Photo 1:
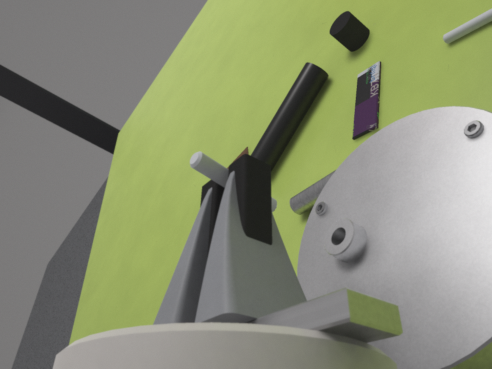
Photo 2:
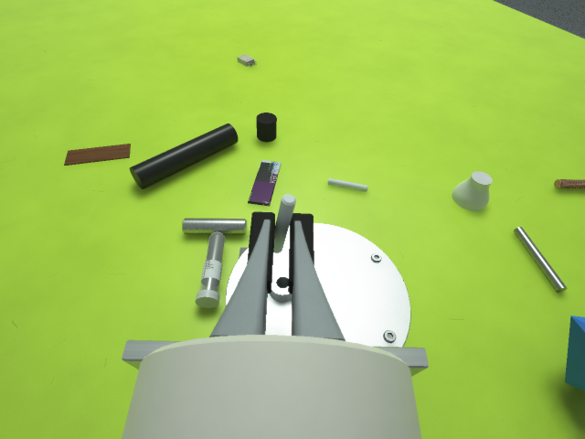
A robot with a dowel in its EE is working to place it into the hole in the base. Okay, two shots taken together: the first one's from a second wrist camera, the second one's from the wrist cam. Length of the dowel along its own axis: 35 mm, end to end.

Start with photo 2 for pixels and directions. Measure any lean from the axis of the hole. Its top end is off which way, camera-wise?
Toward the camera.
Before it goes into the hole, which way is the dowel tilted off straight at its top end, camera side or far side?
Camera side
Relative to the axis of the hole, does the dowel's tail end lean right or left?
right
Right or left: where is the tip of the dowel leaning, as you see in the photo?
left
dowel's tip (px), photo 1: [272, 207]
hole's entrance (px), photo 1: [338, 236]
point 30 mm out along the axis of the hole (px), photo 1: [276, 200]
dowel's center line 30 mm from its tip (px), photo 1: [206, 165]
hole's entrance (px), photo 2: [283, 282]
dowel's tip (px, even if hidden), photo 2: [276, 249]
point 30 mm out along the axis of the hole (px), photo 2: [284, 247]
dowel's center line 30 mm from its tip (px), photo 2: [287, 206]
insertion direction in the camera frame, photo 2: [-0.04, 0.66, 0.75]
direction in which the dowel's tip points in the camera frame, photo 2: [-0.17, 0.60, 0.78]
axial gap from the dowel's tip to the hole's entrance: 0.0285 m
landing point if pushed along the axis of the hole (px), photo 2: [275, 282]
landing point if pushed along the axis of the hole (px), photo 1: [331, 240]
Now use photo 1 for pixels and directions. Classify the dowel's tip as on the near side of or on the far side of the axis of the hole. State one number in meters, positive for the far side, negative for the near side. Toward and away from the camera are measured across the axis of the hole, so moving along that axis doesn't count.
0.0026
